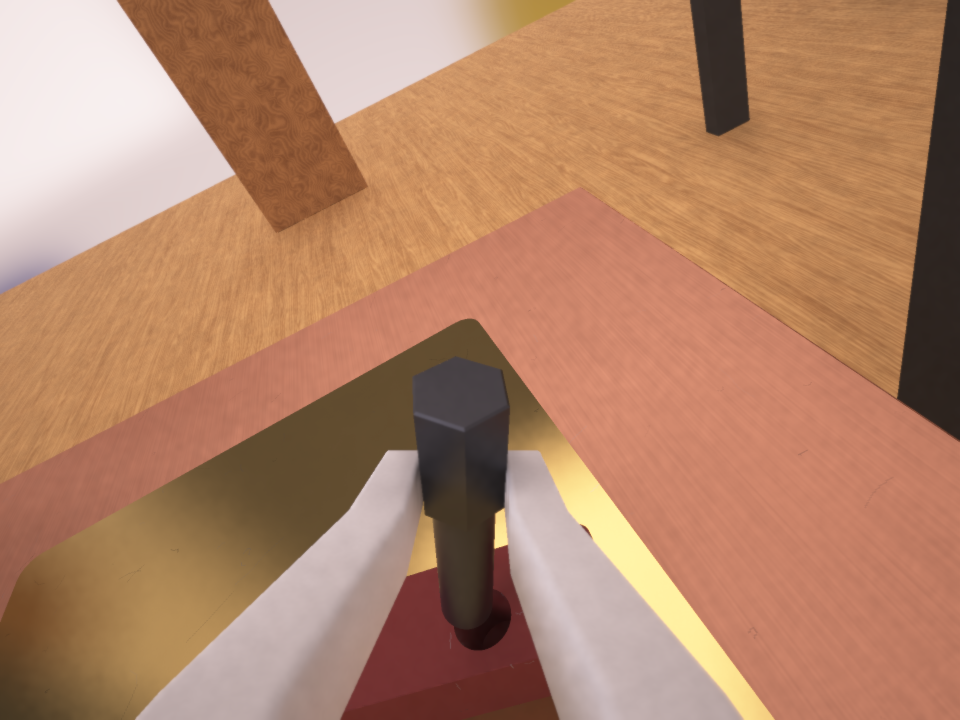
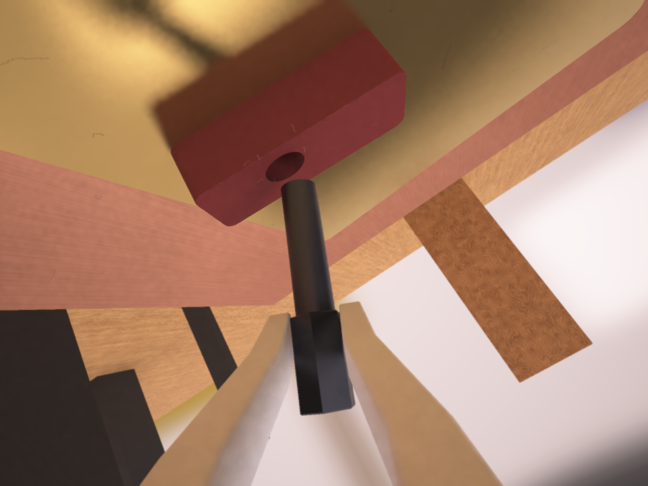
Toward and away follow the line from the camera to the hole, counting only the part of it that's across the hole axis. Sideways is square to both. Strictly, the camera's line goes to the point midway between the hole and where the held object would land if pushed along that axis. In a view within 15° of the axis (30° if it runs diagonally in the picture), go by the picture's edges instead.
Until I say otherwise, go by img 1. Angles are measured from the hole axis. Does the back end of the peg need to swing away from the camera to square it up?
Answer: Yes
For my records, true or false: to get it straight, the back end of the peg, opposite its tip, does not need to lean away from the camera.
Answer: False
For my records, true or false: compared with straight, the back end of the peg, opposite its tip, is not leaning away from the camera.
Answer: True
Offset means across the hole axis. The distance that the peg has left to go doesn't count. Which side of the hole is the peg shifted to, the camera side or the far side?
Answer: The camera side, 0.8 mm.
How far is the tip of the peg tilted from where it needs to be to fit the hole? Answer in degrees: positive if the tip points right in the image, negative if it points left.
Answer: -15.9°
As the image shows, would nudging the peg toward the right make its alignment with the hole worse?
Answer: No
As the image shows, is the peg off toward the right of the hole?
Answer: No
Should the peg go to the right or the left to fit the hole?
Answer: It should go to the right.
